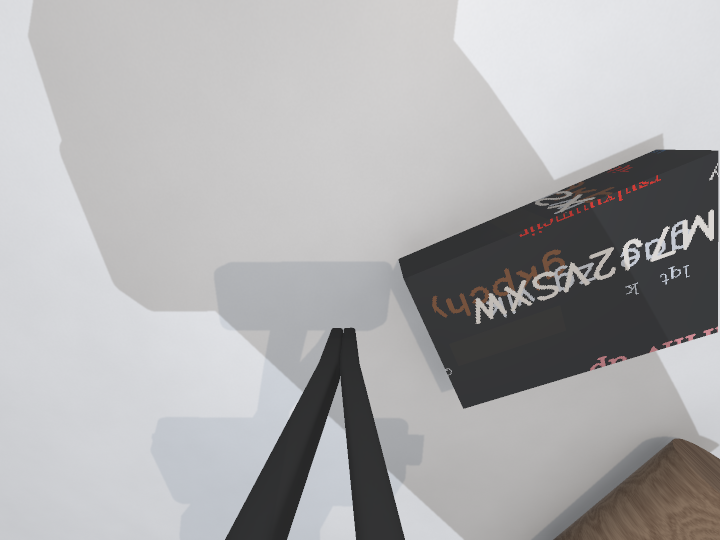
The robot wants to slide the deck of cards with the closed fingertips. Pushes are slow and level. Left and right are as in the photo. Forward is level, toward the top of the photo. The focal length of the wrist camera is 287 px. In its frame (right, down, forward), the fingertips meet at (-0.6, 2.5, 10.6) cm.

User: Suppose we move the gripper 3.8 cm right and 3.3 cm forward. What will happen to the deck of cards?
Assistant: It slides, and turns clockwise by about 20° (seen from above).
